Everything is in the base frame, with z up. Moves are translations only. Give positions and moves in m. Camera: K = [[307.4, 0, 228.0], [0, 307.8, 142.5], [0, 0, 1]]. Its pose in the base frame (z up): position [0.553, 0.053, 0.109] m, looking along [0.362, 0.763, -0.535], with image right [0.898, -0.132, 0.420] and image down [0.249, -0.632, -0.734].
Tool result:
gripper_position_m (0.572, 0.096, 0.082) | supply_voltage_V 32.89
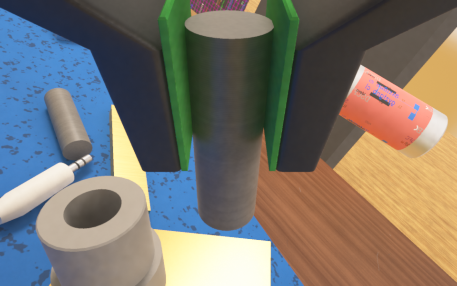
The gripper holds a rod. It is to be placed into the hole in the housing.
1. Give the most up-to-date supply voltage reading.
32.89 V

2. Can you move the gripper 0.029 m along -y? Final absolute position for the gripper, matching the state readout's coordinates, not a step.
(0.572, 0.067, 0.082)

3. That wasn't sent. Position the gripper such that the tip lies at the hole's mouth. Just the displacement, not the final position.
(-0.026, 0.009, -0.019)
